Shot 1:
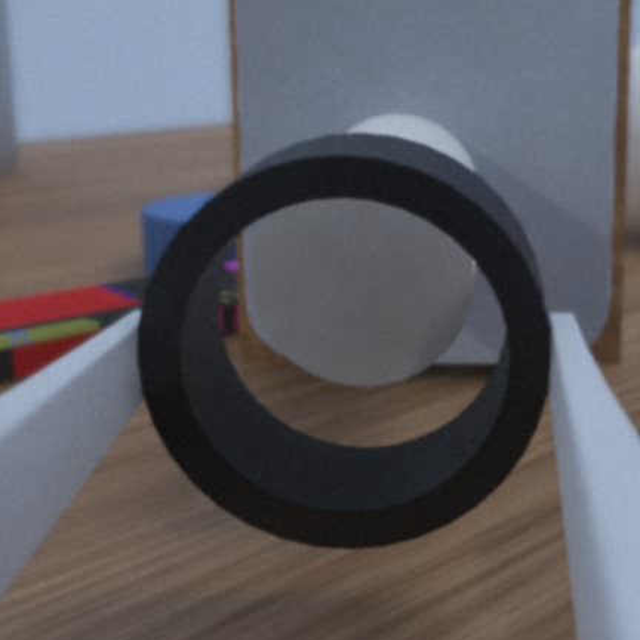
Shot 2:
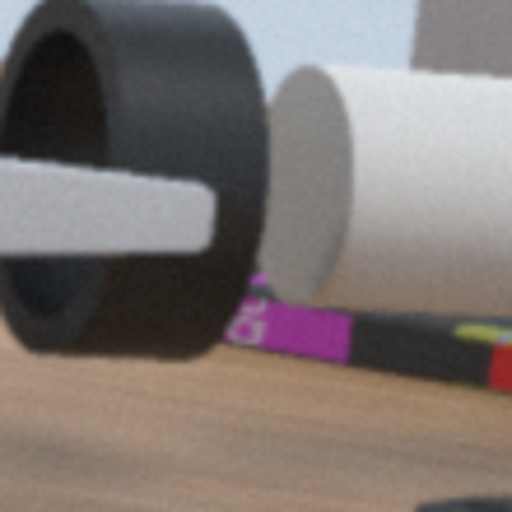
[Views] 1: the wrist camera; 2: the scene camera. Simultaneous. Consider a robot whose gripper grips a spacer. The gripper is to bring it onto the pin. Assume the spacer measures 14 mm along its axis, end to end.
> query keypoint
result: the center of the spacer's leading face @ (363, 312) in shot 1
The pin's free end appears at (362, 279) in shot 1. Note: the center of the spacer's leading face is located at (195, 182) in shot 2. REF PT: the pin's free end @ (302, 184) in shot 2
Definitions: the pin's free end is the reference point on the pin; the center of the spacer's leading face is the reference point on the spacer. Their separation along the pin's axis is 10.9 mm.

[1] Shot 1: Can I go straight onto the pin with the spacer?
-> Yes. It's lined up and straight, so guide it straight on.
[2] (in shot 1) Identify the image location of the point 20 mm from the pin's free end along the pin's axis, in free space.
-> (337, 338)
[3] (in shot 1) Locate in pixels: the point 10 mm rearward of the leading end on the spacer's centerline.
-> (351, 345)
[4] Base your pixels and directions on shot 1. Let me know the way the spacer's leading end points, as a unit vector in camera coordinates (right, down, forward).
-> [-0.04, -0.22, 0.97]
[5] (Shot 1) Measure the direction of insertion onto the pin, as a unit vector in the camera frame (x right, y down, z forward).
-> [-0.04, -0.22, 0.97]
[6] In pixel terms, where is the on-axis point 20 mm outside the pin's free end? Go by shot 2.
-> (96, 170)
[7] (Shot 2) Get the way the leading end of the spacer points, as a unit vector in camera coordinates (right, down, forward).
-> [0.86, 0.06, 0.50]
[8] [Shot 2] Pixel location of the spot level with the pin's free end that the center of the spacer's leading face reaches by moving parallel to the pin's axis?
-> (307, 189)
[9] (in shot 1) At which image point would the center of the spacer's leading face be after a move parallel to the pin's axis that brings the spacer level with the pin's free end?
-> (375, 282)
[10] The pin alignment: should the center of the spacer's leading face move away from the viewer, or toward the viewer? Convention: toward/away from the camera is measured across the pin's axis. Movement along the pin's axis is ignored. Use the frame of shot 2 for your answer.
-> away
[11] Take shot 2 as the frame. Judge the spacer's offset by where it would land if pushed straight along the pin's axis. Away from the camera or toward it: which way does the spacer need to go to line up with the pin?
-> away
